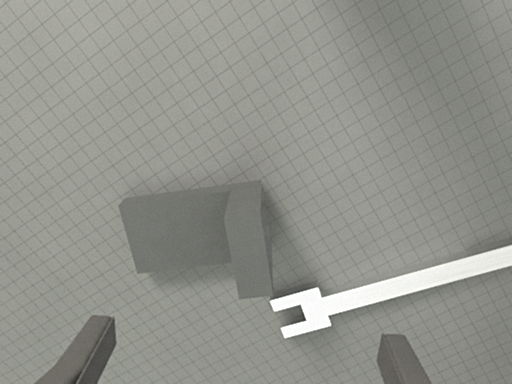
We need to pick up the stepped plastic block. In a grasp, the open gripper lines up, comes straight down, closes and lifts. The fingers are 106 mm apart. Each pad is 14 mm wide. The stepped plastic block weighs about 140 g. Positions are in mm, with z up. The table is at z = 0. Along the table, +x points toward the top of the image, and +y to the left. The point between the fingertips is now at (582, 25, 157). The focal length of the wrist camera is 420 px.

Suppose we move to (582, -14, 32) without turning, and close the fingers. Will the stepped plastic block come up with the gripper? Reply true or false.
false

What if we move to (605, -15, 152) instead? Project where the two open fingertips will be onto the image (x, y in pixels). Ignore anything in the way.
(215, 277) and (485, 294)

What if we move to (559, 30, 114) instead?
(139, 313) and (343, 326)

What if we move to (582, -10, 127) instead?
(212, 289) and (438, 303)

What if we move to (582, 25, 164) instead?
(109, 342) and (383, 360)

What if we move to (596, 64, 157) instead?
(13, 301) and (283, 318)
